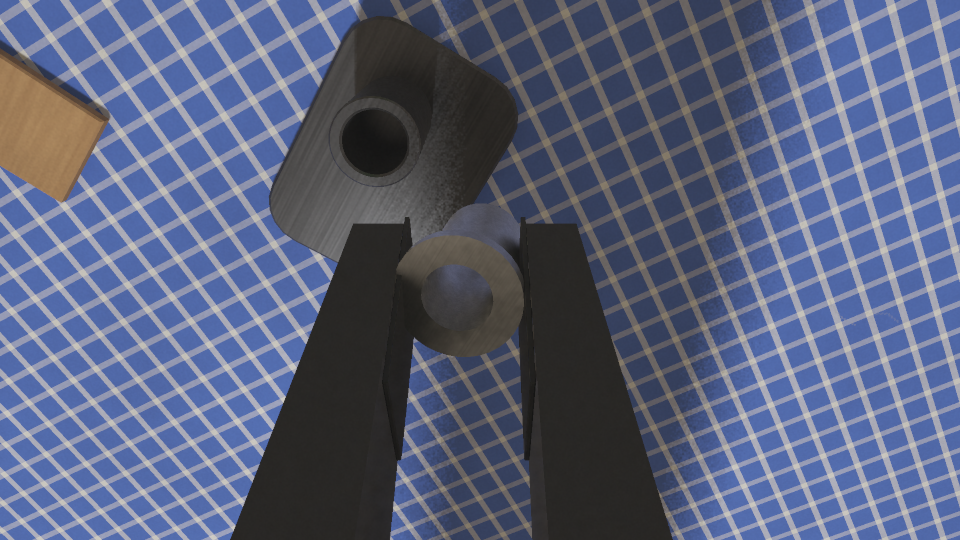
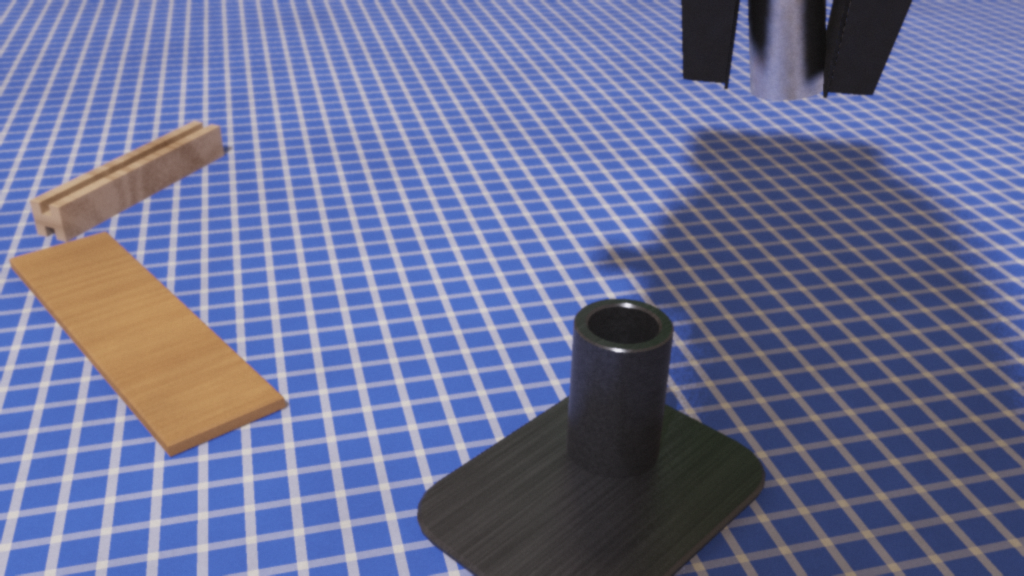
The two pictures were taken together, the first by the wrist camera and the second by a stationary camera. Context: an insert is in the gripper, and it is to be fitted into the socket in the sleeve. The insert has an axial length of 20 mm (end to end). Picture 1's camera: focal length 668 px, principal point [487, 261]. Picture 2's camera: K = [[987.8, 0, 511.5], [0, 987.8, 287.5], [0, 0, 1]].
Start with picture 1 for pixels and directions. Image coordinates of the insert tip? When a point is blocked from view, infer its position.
[483, 242]

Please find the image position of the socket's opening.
[374, 143]

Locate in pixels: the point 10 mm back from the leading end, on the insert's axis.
[471, 268]

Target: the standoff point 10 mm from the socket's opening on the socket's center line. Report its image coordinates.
[367, 153]

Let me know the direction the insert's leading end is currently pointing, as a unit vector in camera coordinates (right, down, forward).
[0.17, -0.38, 0.91]

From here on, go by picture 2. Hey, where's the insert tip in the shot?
[787, 88]

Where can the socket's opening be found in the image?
[623, 322]

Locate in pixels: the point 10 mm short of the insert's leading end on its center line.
[787, 31]

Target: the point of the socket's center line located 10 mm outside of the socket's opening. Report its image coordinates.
[627, 281]

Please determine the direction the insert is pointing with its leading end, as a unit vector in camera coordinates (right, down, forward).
[0.14, 0.87, 0.47]

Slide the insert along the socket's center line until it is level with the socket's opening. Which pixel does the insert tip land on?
[745, 346]

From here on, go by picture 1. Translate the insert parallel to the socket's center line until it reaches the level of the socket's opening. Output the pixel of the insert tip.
[484, 156]

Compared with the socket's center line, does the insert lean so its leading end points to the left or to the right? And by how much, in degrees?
10 degrees right

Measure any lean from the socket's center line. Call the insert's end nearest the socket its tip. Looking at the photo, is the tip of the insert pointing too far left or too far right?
It's pointing too far right.

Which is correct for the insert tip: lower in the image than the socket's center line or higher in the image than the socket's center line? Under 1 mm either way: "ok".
lower

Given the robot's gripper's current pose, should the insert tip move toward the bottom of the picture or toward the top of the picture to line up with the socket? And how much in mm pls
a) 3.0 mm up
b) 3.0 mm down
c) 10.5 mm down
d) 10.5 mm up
a

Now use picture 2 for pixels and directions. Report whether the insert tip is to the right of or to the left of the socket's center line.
right

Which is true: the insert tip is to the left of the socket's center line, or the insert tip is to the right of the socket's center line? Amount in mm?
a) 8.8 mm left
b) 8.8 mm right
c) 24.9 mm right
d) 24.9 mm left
c
